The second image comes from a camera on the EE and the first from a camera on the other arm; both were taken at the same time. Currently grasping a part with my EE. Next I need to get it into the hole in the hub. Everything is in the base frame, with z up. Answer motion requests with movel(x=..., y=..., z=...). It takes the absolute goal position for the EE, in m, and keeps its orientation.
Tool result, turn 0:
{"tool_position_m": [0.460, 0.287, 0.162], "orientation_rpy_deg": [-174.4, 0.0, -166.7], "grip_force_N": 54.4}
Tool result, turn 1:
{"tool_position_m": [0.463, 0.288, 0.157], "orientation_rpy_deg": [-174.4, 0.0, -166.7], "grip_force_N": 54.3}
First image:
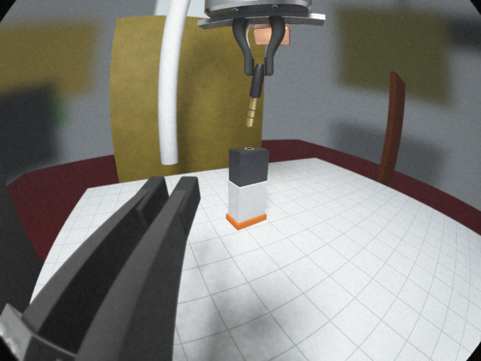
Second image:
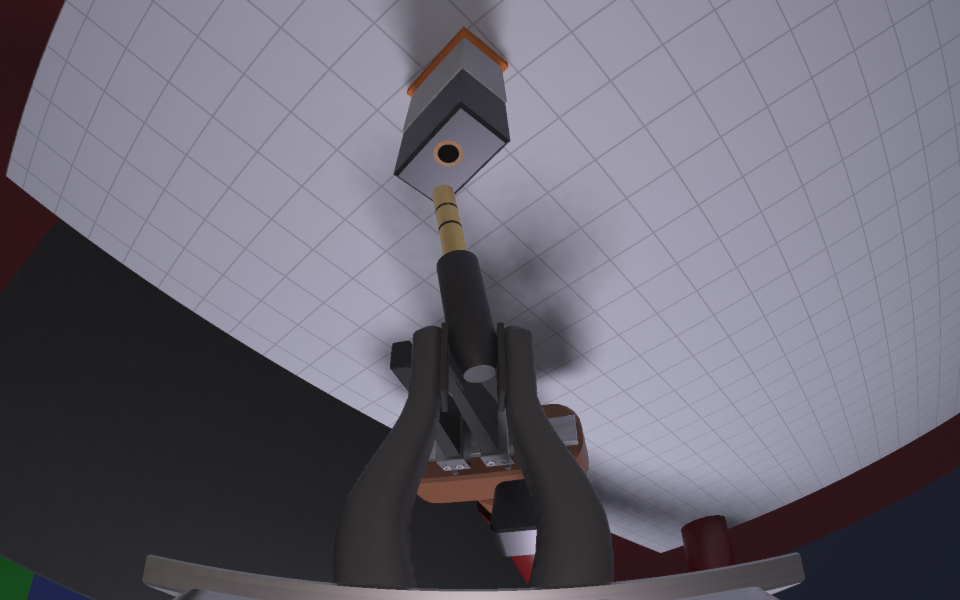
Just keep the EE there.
movel(x=0.463, y=0.288, z=0.157)
